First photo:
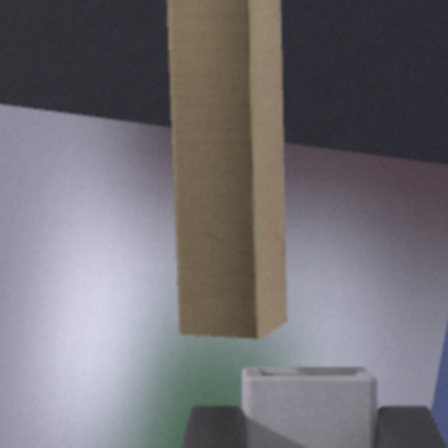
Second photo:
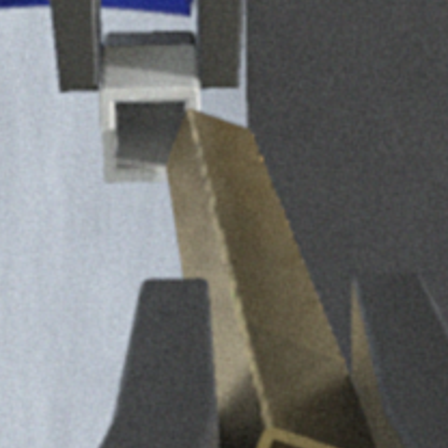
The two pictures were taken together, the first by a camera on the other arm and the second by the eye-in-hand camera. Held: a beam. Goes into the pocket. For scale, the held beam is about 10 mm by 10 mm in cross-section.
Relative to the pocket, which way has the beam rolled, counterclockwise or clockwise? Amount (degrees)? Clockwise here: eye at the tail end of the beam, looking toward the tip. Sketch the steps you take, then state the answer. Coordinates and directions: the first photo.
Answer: Across its tip, its midline runs from (193, 325) to (274, 329)
Matched to the pocket, that would run from (190, 328) to (277, 326)
So it's rolled about 21° clockwise
Answer: Clockwise, 21 degrees
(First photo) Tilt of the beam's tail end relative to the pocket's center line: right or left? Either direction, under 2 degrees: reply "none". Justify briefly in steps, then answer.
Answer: Tip at (233, 327)
30 mm back along its center line: (226, 63)
If it were straight, that would be at (233, 65)
The difference has a component of 6.4 px left
At about 8.84 px/mm, that's 6.4 / 8.84 = 0.7 mm
Its tail end leans asin(0.7 / 30) = 1° that way, so its tip points right
Answer: none
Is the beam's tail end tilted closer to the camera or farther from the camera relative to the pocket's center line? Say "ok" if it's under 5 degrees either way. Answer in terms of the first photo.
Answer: Closer
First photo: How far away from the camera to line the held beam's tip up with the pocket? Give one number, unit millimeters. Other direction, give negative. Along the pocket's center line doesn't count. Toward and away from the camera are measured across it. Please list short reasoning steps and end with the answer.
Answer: The first photo: tip at (233, 327), pocket at (307, 371)
The second photo: tip at (208, 150), pocket at (150, 136)
Let g be the gap along the axis, d the offset away from the first photo's camera, and s the offset to the right in the first photo
s ≈ -8.4 mm
In the first photo it looks 5.0 mm out along the axis: 1.0 g + 0.08 d = 5.0
In the second photo it looks 2.0 mm out along the axis: 0.34 g + 0.94 d = 2.0
Solving: g = 5.0 mm, d = 0.3 mm
Answer: -0.3
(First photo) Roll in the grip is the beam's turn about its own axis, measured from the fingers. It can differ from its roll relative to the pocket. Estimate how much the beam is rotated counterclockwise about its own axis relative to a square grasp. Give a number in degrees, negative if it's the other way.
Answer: -21
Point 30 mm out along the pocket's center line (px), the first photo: (307, 108)
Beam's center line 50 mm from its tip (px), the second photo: (230, 230)
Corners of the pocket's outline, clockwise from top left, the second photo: (113, 103), (184, 102), (186, 168), (116, 170)
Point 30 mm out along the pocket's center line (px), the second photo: (149, 213)
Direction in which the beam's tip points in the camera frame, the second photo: [-0.03, -0.18, 0.98]
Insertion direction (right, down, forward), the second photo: [-0.01, -0.34, 0.94]
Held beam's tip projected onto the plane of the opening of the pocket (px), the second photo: (207, 138)
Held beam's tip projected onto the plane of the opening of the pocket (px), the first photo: (233, 371)
